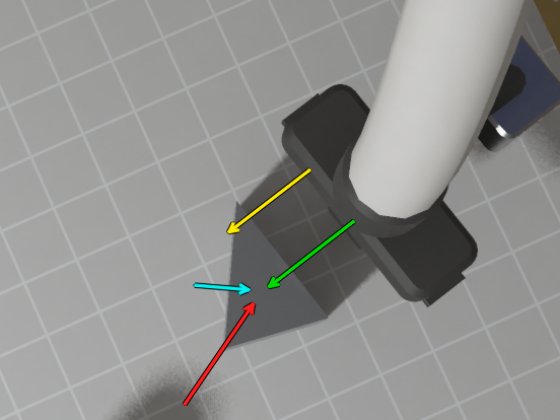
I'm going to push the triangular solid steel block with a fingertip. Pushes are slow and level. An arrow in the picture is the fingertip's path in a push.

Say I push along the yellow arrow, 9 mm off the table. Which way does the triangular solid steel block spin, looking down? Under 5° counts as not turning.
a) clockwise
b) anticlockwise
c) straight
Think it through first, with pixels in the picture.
The push goes from (309, 170) to (229, 231).
In the picture, it goes mostly left.
The center of mass is at (261, 292).
The push's line passes above the center of mass.
Pushing left, above the center of mass, turns it counterclockwise.
Answer: b
